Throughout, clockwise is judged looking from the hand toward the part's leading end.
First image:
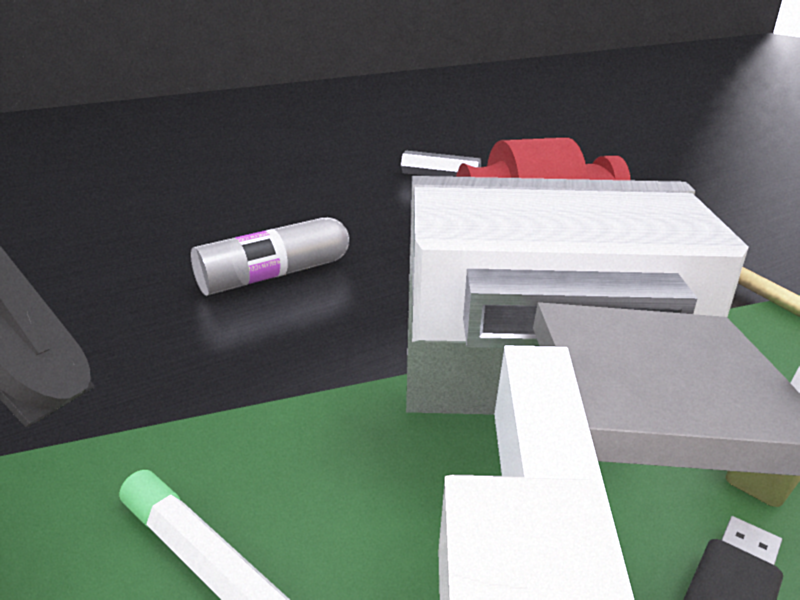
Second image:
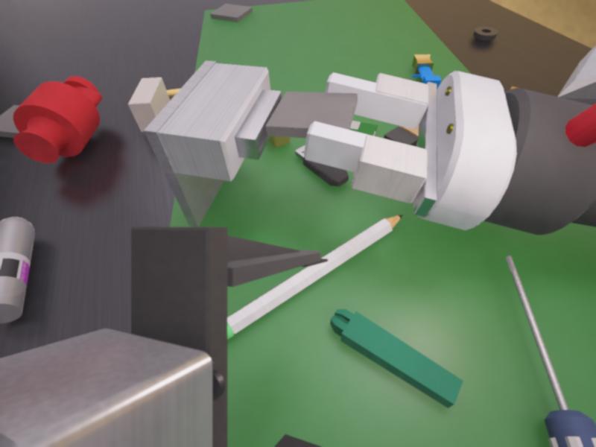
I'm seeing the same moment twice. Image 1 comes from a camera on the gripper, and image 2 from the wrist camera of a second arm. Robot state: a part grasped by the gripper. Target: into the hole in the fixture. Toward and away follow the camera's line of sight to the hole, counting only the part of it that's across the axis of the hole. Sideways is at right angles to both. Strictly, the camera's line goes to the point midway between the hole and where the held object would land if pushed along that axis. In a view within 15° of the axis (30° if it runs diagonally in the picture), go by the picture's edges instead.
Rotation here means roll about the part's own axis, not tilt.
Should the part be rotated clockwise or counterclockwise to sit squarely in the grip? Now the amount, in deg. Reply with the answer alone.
3 degrees counterclockwise

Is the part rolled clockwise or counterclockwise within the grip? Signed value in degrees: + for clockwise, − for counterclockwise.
3
